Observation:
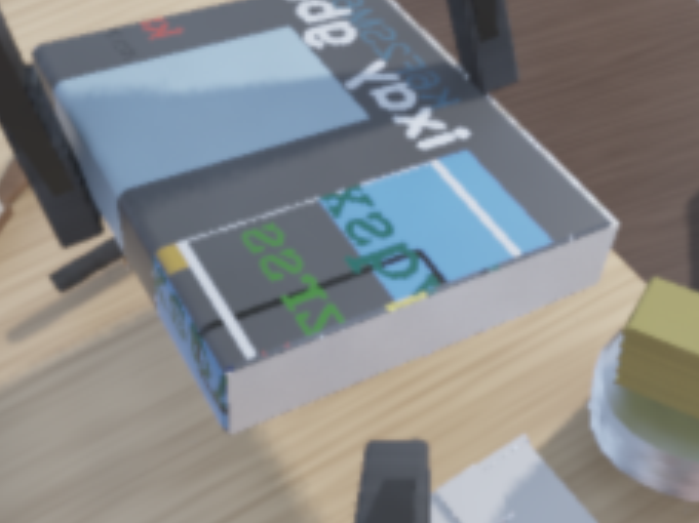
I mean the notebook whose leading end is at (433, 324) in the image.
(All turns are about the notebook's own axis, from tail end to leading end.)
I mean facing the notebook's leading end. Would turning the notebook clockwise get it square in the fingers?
no
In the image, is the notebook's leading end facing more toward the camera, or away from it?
toward
